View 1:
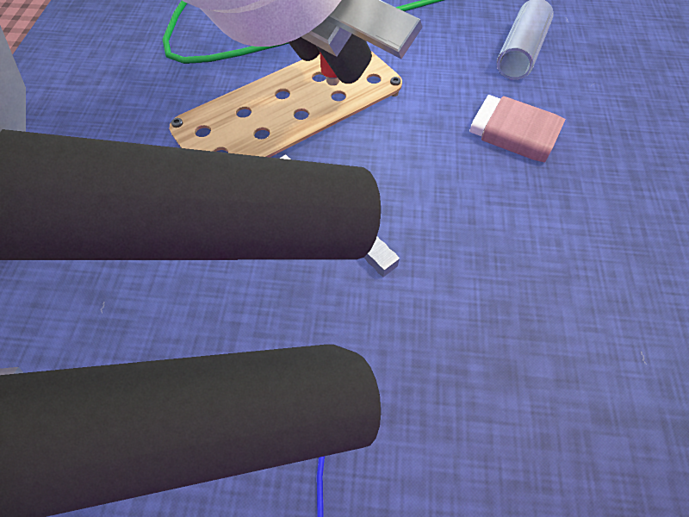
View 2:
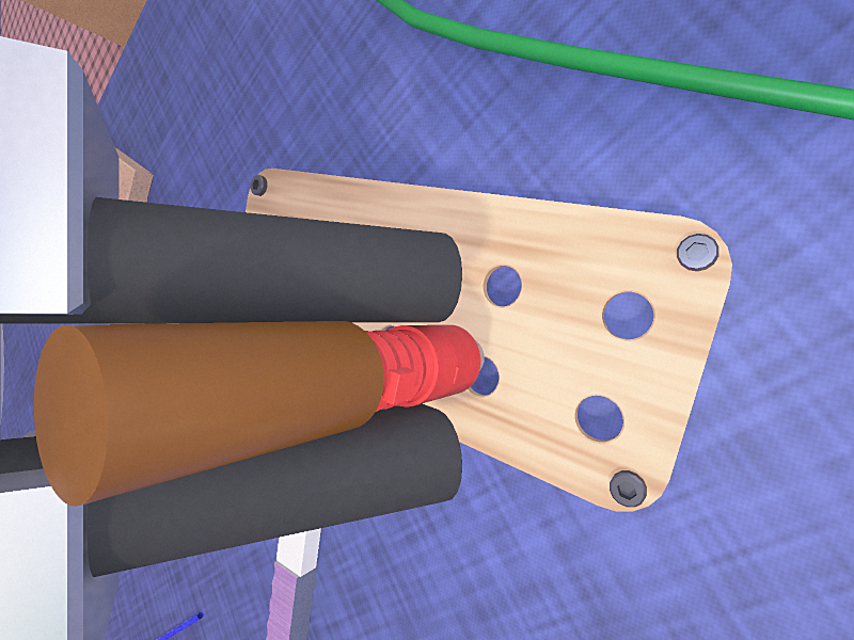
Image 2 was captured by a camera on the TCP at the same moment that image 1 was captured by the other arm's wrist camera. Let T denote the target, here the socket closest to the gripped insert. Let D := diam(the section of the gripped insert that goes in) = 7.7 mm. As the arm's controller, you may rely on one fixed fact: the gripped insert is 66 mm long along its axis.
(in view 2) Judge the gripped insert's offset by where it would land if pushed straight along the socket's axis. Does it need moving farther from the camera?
Yes.
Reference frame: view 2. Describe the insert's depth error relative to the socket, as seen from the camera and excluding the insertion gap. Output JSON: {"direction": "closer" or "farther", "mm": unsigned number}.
{"direction": "closer", "mm": 1.8}
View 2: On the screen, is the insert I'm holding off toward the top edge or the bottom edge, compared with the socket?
top
